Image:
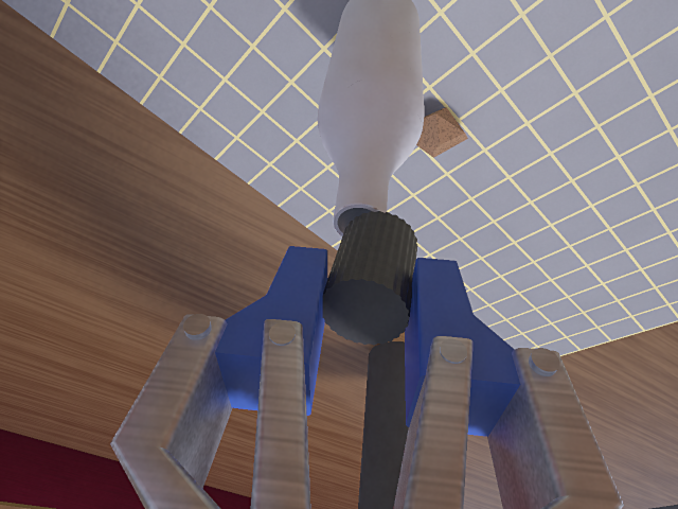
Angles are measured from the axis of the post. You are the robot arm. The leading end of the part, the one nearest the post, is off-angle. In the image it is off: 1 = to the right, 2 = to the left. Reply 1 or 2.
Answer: 1
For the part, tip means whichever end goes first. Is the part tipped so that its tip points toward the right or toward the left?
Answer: Its tip points toward the right.
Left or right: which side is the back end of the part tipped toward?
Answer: Left
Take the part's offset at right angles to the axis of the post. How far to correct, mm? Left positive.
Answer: 6 mm
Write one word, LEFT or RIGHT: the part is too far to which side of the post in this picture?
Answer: RIGHT
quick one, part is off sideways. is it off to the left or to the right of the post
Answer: to the right
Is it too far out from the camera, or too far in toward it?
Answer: Too far out from the camera, 2 mm.
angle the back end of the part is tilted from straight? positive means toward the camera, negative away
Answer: +10°
